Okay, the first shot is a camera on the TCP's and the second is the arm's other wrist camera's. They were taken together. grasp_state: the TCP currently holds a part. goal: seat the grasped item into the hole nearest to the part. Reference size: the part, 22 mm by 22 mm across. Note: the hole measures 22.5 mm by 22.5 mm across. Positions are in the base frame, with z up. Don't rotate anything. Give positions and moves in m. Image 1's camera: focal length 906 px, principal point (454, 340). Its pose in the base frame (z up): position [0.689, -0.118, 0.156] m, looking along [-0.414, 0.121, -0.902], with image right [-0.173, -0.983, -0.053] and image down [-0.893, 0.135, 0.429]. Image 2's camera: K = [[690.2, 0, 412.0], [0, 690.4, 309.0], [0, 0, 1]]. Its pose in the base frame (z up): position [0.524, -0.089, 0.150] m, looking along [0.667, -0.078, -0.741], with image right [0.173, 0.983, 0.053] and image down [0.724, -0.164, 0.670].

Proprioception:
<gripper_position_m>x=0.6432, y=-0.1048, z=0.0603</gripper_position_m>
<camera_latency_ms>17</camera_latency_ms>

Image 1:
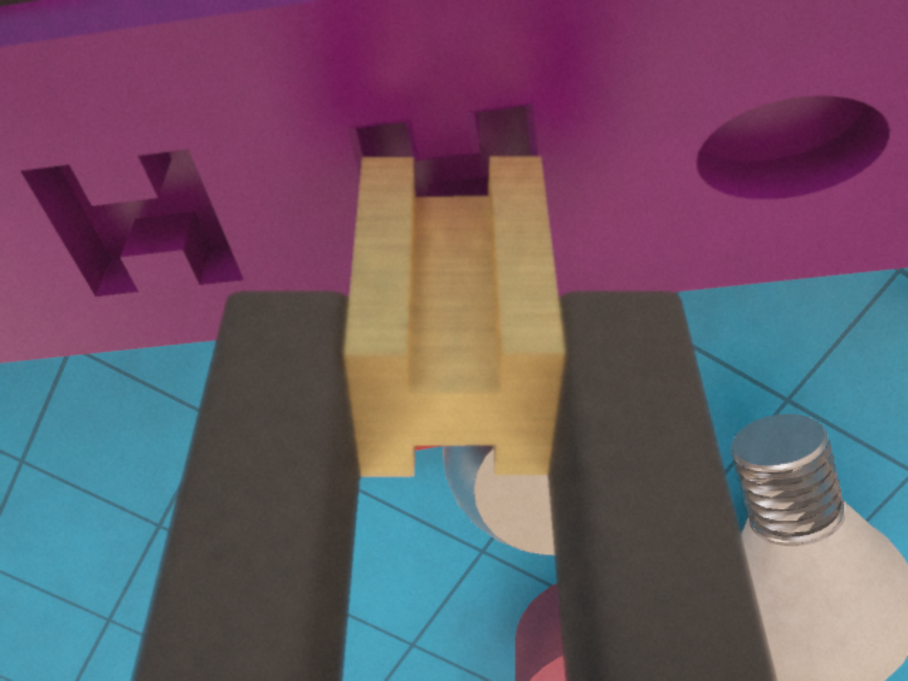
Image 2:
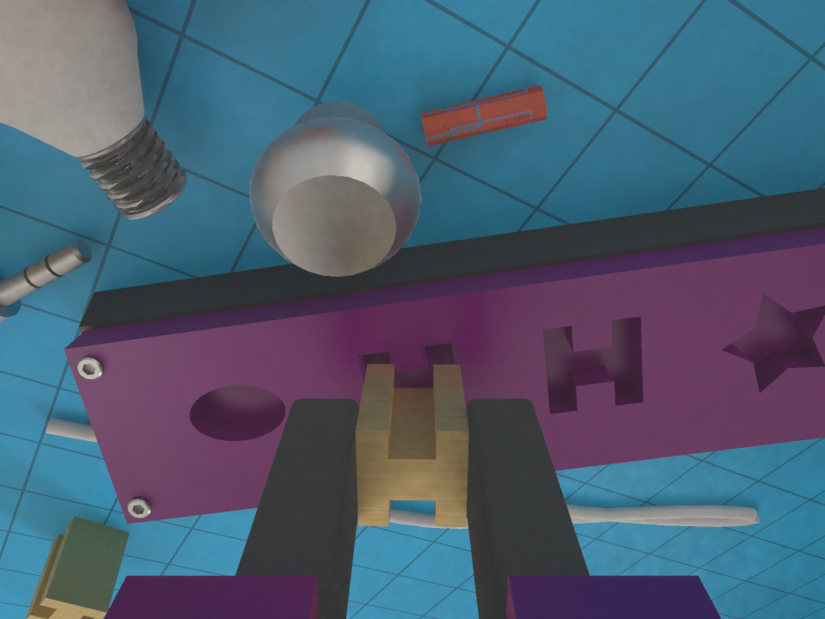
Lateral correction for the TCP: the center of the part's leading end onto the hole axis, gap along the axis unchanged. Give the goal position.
x=0.6430, y=-0.1048, z=0.0602
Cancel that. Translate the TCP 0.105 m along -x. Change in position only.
x=-0.1050, y=0.0000, z=0.0000
